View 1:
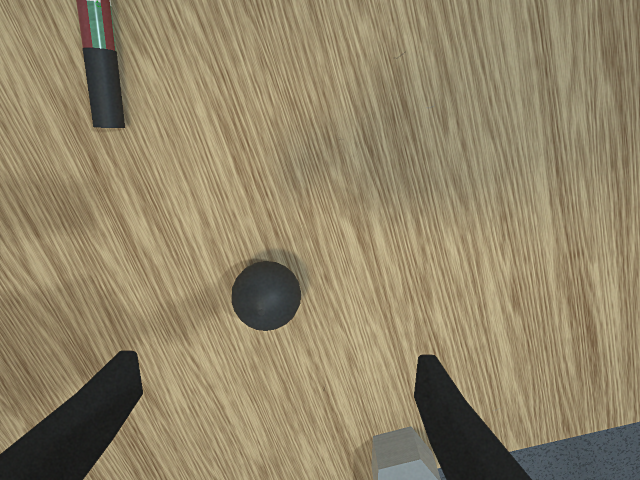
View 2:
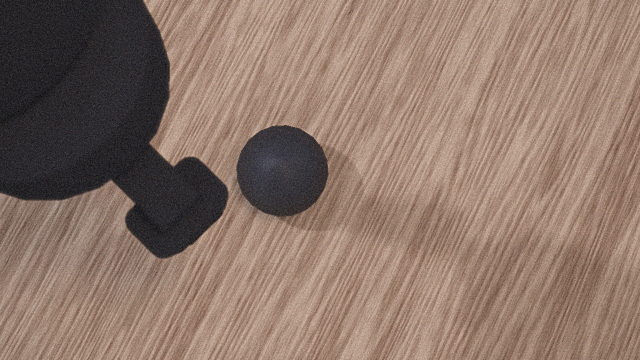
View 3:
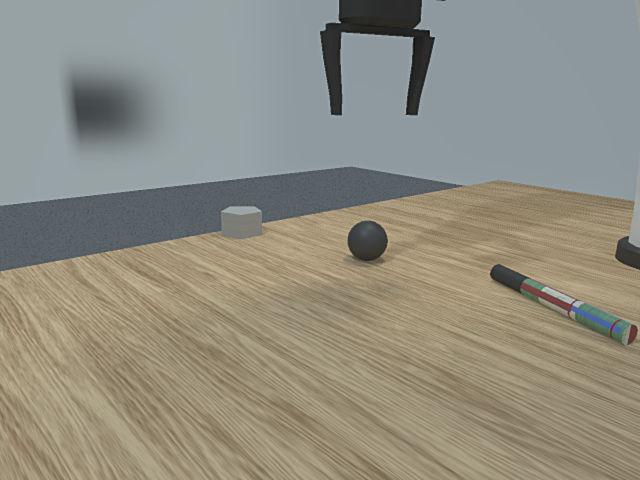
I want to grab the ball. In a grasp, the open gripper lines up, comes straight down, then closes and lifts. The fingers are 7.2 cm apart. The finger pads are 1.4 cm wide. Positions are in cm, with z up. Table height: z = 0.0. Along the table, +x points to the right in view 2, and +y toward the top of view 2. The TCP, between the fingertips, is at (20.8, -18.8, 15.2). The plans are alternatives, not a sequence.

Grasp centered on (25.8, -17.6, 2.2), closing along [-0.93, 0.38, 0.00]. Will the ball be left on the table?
No.

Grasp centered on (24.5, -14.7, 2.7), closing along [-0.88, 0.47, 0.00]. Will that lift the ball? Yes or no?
No

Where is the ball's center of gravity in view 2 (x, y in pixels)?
(282, 170)

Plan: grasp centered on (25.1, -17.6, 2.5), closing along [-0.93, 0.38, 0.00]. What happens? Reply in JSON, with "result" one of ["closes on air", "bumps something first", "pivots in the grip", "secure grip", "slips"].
{"result": "secure grip"}

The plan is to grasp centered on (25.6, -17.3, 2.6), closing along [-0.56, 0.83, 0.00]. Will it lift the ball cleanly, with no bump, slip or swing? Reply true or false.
true

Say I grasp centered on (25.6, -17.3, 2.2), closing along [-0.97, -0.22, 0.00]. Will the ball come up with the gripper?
Yes
